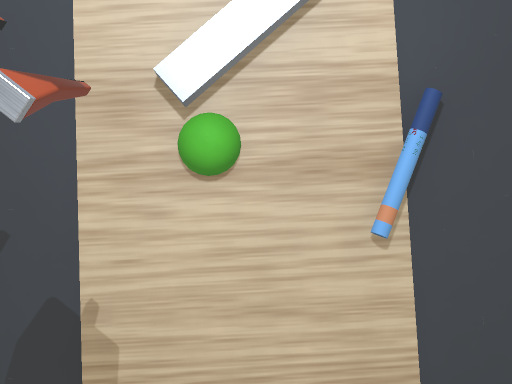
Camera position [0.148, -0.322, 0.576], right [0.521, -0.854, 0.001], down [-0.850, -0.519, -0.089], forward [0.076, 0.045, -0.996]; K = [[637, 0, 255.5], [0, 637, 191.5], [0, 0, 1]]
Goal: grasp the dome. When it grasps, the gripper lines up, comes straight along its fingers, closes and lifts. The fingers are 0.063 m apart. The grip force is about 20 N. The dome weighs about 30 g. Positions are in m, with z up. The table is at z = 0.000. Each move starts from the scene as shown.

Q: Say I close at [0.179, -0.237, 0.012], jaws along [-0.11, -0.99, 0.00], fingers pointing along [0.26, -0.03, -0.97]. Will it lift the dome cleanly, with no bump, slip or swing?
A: No.

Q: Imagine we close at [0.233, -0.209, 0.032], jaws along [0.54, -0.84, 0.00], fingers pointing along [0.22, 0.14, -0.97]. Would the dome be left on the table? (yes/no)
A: yes
